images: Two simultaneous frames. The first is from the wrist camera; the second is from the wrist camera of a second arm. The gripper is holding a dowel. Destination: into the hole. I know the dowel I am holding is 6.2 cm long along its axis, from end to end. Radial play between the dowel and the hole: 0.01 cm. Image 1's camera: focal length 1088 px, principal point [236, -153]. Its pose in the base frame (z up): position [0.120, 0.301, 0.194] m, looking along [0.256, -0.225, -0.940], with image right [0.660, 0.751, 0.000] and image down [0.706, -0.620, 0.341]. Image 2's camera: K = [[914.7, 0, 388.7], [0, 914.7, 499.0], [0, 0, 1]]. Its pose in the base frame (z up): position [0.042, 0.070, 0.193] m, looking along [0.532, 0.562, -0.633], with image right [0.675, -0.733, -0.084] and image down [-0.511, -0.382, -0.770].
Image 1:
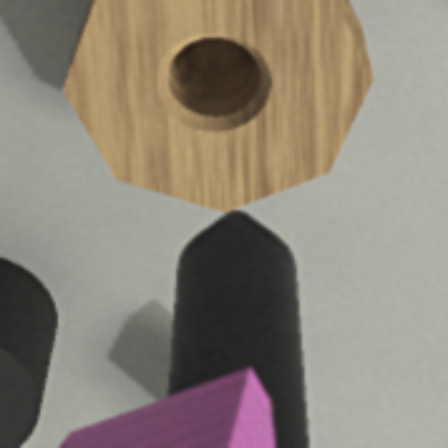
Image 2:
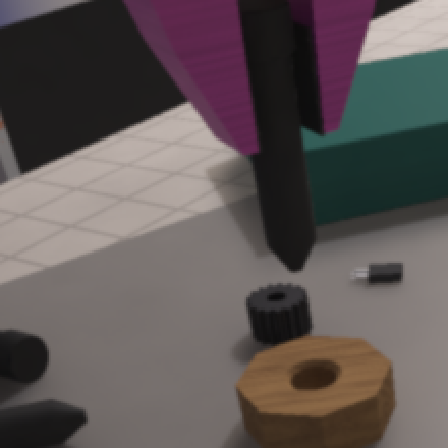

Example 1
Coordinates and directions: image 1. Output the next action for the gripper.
Move the dowel 0.0032 m left. Then guide it straight in.
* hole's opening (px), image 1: [214, 83]
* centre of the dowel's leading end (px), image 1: [236, 223]
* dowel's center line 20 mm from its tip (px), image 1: [236, 358]
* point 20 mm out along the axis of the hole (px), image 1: [210, 170]
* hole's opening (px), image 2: [312, 374]
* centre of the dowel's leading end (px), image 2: [296, 269]
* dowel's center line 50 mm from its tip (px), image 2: [263, 64]
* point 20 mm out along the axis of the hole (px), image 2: [302, 310]
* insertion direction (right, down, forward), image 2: [0.08, 0.77, 0.63]
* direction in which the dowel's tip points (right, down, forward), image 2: [0.08, 0.77, 0.63]
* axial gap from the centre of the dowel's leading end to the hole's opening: 0.0302 m
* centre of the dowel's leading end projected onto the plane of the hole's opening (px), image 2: [311, 368]
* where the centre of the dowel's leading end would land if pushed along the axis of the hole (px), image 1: [236, 82]
